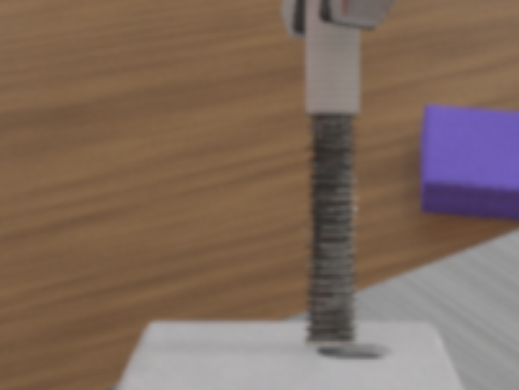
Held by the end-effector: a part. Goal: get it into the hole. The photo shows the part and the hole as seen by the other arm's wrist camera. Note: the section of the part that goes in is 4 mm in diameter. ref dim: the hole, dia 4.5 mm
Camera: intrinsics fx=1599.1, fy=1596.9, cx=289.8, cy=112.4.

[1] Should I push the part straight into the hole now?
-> Not yet. Swing the part's back end 6.3° toward the camera, pivoting on its leading end. Move the part 1.7 mm right and 0.7 mm toward the camera. Then slide it straight in.
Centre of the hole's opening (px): (355,351)
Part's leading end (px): (331,344)
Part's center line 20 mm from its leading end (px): (332,65)
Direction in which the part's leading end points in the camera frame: [0.00, 1.00, -0.05]

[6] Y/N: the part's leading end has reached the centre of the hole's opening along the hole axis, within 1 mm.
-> Yes
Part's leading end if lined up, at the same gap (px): (355,347)
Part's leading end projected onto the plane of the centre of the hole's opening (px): (331,348)
